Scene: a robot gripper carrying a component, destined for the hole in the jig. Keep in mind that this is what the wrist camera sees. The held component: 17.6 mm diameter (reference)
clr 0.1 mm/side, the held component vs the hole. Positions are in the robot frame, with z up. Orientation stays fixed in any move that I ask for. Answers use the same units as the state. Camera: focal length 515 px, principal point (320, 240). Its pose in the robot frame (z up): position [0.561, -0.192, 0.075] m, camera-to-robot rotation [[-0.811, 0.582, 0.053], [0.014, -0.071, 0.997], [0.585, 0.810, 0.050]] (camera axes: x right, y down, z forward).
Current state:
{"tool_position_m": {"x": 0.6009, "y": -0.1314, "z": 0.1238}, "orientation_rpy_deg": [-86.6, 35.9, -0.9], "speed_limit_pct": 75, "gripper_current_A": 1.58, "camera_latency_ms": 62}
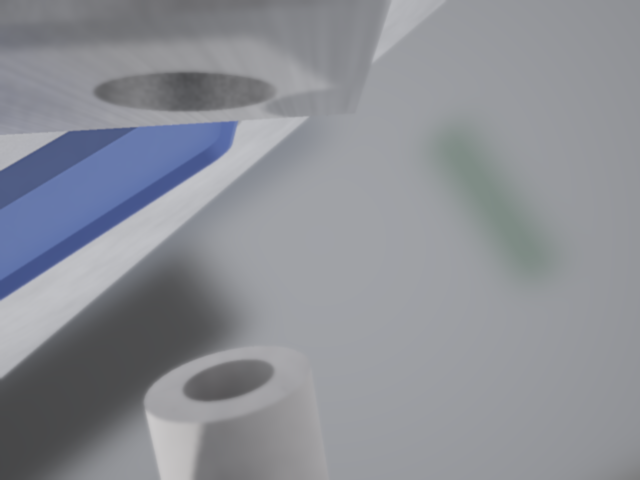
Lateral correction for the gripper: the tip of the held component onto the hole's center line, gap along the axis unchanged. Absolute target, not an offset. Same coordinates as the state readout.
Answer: {"x": 0.6023, "y": -0.1327, "z": 0.1229}

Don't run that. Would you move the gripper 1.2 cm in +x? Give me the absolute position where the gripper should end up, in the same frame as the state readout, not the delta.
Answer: {"x": 0.6129, "y": -0.1314, "z": 0.1238}
